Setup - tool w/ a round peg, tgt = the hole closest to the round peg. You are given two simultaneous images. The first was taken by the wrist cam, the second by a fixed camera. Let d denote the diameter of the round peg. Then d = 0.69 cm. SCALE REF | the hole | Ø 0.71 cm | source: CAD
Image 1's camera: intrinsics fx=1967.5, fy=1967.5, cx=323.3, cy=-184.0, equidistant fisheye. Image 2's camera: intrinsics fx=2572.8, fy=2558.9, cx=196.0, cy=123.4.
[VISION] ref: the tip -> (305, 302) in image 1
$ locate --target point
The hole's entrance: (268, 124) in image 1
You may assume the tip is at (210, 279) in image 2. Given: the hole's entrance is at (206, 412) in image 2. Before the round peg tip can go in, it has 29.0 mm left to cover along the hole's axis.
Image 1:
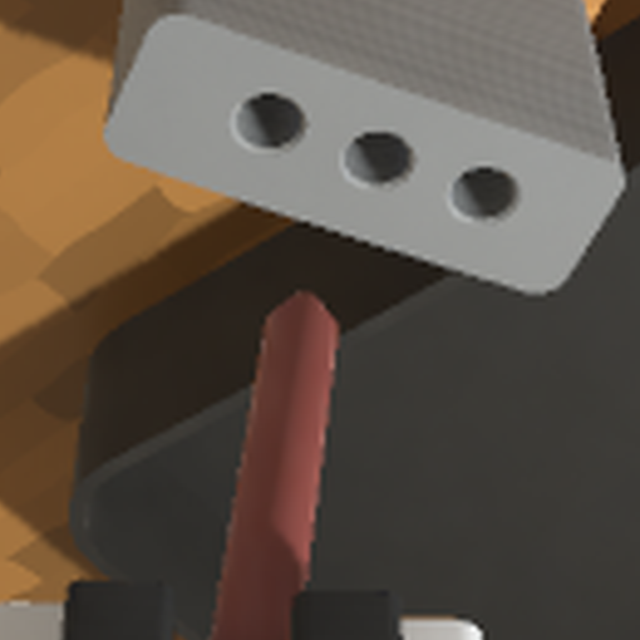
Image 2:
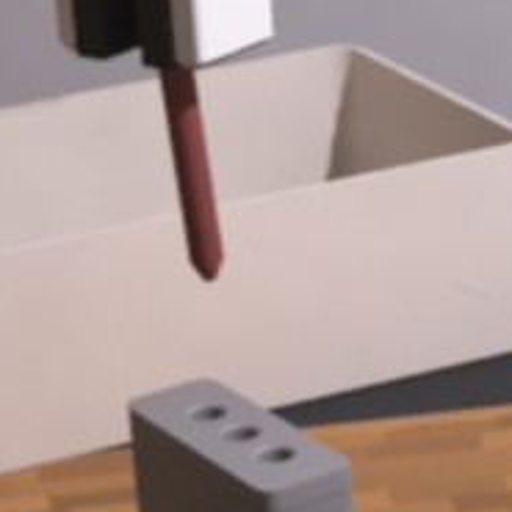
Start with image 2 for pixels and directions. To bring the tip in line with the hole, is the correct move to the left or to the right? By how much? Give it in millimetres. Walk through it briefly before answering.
Tip at (210, 279), hole at (206, 412)
Gap along the axis ≈ 29.0 mm
Pushed straight in, it lands at (222, 416)
Its miss has a component of 14.9 px to the right
Scale that way ≈ 5.05 px/mm
Offset = 14.9 / 5.05 = 3.0 mm
=> 3.0 mm left

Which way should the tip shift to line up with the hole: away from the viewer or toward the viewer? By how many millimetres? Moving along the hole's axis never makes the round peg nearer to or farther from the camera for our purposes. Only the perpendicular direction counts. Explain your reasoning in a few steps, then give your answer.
Image 2: tip at (210, 279), hole at (206, 412)
Image 1: tip at (305, 302), hole at (268, 124)
Let g be the gap along the axis, d the offset away from image 2's camera, and s the offset to the right in image 2
s ≈ 2.9 mm
In image 2 it looks 25.5 mm out along the axis: 0.92 g + 0.4 d = 25.5
In image 1 it looks 16.9 mm out along the axis: 0.58 g - 0.62 d - 0.53 s = 16.9
Solving: g = 28.9 mm, d = -2.7 mm
=> 2.7 mm away

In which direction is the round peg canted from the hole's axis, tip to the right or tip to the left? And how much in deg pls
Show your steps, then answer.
Tip at (210, 279)
30 mm back along its center line: (186, 132)
If it were straight, that would be at (197, 133)
The difference has a component of 10.9 px to the left
At about 5.23 px/mm, that's 10.9 / 5.23 = 2.1 mm
Its back end leans asin(2.1 / 30) = 4° that way, so its tip points to the right
=> 4° right

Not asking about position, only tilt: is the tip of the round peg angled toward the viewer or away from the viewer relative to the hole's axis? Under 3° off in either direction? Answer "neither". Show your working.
If it were straight, the round peg would be seen about 69° from end-on
It's seen about 73° from end-on
Its back end leans 73 - 69 = 4° away from the viewer, so its tip points toward the viewer
=> toward
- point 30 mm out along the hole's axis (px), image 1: (263, 306)
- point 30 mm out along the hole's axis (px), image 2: (194, 271)
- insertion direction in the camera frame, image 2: [0.08, 0.95, 0.29]
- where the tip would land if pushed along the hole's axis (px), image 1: (305, 126)

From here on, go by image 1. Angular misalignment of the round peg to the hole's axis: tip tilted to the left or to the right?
right
